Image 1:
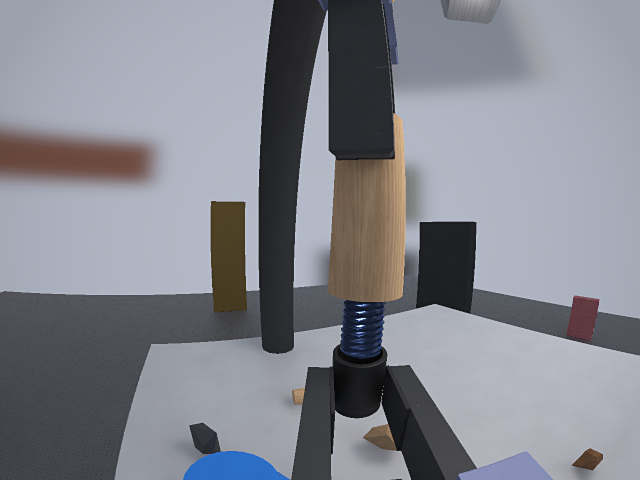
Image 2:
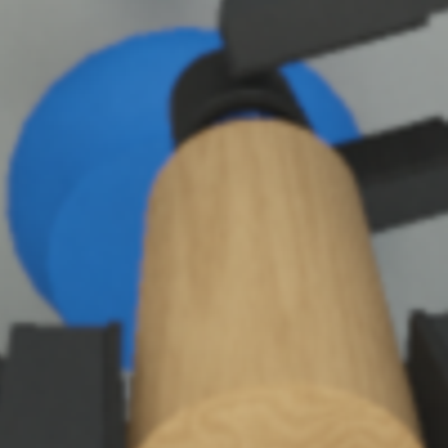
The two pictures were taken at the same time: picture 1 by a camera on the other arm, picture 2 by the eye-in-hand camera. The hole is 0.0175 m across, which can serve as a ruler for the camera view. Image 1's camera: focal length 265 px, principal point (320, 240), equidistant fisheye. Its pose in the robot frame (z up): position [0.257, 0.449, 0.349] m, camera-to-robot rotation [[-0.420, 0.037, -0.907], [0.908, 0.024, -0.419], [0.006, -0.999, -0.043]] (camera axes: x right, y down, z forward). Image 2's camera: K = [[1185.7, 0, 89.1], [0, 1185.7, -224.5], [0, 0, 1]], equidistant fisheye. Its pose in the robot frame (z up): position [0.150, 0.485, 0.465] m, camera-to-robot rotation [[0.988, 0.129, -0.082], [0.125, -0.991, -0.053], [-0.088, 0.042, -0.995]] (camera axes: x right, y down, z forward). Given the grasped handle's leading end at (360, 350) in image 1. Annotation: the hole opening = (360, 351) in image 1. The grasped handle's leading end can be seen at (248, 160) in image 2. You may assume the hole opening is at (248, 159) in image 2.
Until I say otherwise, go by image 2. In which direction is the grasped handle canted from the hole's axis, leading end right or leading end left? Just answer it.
Right
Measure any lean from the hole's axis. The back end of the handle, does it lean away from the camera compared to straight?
No
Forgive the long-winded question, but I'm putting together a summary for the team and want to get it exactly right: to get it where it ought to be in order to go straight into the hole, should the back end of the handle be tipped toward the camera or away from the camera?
Away
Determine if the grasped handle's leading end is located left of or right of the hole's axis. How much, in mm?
Left, 0.1 mm
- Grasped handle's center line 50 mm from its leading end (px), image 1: (368, 216)
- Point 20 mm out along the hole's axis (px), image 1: (363, 303)
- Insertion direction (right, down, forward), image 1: [-0.01, 0.99, 0.12]
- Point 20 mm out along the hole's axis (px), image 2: (265, 210)
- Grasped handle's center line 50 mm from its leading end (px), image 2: (261, 315)
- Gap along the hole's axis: 0.8 mm
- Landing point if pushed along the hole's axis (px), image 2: (247, 159)
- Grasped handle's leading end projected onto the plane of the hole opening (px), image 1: (360, 351)
